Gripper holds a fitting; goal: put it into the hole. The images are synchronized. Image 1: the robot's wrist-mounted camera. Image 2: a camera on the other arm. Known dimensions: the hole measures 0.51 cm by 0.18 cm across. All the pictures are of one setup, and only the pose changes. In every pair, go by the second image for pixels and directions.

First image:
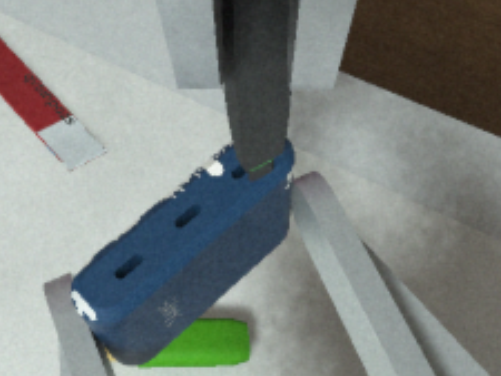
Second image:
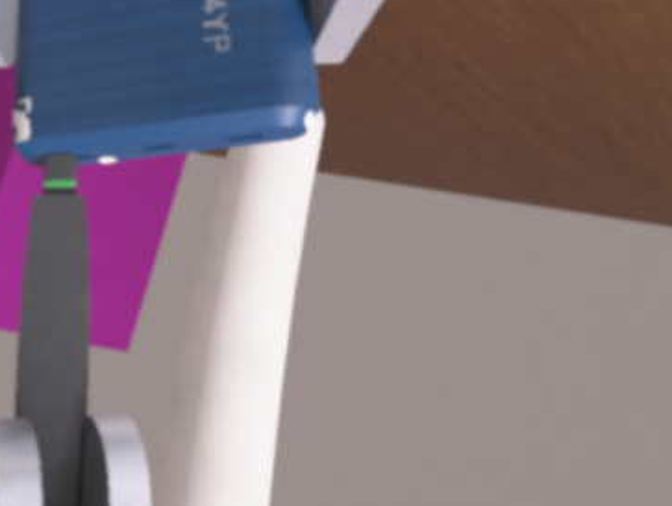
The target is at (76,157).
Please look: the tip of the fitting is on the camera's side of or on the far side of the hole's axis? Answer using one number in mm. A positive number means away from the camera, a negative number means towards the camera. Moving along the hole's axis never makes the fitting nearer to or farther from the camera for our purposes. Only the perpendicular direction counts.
-2.0
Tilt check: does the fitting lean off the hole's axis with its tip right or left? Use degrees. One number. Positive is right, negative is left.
1
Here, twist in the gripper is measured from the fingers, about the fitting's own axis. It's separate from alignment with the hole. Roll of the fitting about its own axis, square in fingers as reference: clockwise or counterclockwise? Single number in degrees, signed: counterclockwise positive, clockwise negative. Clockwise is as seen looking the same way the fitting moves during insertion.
32
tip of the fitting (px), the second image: (60,155)

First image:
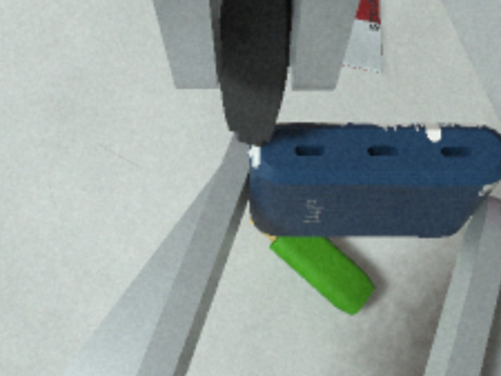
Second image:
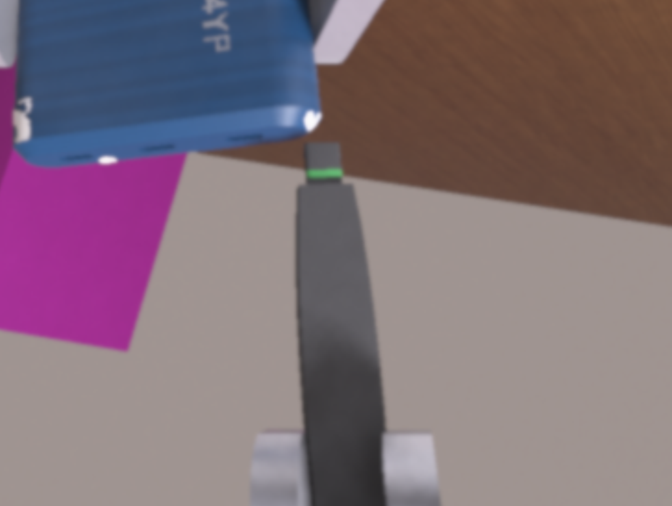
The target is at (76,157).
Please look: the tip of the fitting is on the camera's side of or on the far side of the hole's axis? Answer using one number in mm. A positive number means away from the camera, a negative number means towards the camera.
-8.4
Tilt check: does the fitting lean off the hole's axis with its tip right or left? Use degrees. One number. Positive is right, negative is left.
1
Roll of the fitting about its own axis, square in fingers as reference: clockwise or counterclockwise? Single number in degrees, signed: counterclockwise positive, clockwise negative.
-16
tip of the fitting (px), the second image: (321,143)

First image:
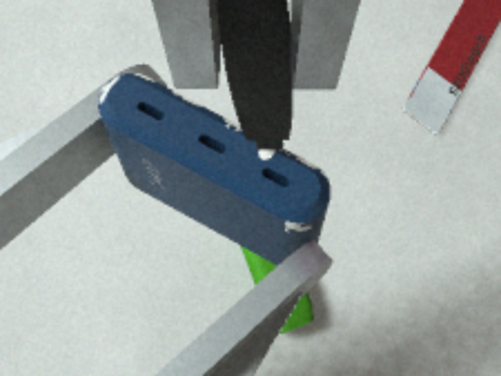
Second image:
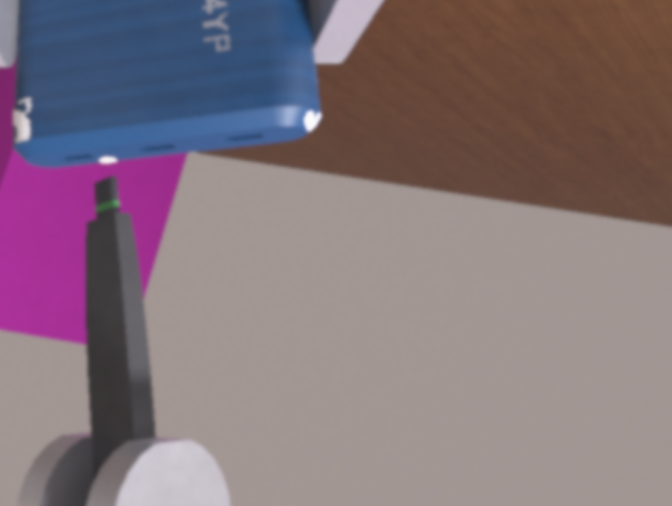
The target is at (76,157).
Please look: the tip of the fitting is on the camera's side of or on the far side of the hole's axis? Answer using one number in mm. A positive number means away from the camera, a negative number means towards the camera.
1.8
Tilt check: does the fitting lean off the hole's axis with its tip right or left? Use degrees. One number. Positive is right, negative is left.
-4
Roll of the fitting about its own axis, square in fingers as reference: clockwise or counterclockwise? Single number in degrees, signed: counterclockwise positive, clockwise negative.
0
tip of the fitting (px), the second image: (105,179)
